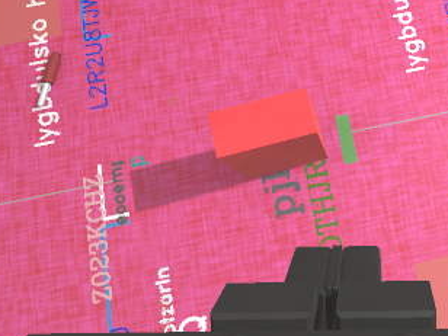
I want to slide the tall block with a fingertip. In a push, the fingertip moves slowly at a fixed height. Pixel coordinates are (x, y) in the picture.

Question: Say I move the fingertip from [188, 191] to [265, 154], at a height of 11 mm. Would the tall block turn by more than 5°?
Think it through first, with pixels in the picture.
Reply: In the picture, it goes mostly right.
The center of mass is at [274, 138]. Projected to the push's height, it's at [281, 147].
The push's line passes through the center of mass.
Pushing right, through the center of mass, slides it with almost no turn.
Answer: No.
